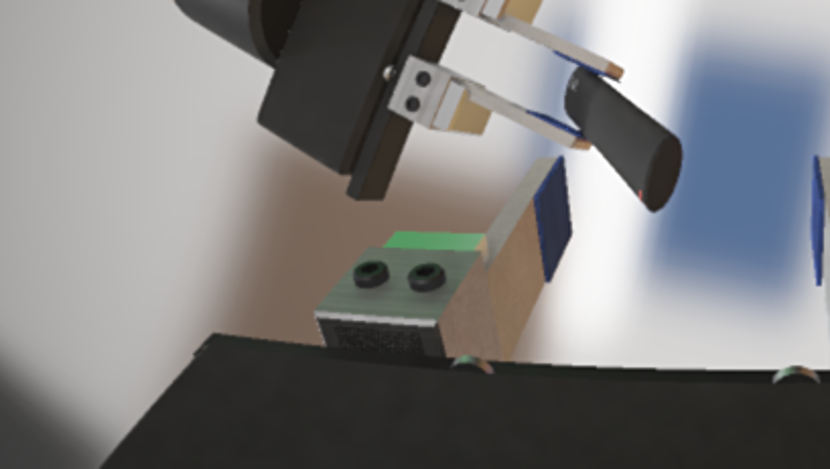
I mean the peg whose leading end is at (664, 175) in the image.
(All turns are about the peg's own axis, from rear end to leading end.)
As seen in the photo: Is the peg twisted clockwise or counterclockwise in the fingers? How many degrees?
Counterclockwise, 11 deg
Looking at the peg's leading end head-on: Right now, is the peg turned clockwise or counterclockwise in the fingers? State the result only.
Counterclockwise
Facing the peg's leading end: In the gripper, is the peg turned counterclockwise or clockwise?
Counterclockwise
